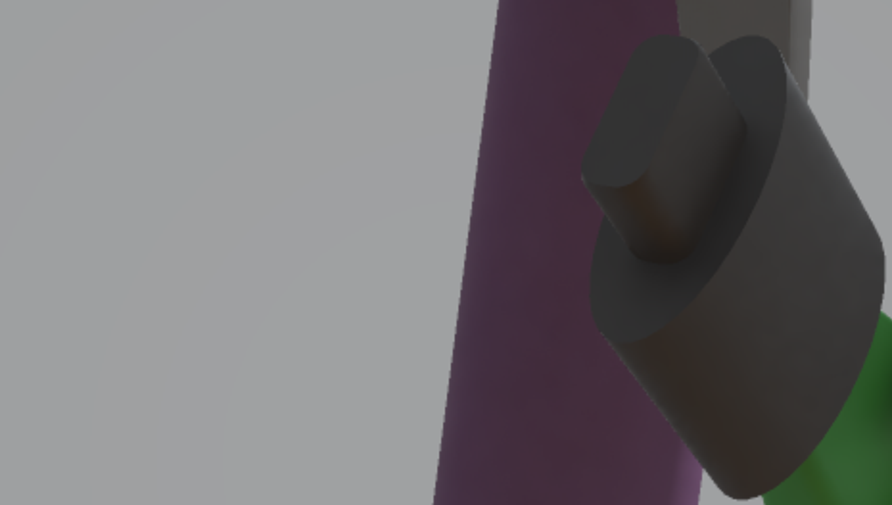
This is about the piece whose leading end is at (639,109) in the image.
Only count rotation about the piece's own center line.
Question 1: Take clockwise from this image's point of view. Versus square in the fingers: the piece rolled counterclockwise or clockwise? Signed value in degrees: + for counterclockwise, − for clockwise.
-21
